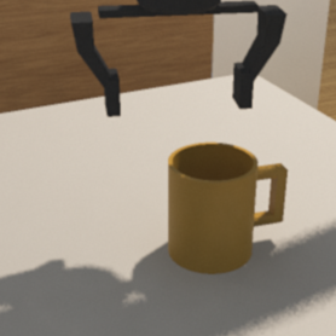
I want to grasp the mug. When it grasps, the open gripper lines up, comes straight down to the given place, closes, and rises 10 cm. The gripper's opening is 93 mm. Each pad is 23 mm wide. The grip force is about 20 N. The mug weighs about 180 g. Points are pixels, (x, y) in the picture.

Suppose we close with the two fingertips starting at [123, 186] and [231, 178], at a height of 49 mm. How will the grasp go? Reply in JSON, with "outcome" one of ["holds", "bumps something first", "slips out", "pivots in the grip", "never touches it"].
{"outcome": "bumps something first"}
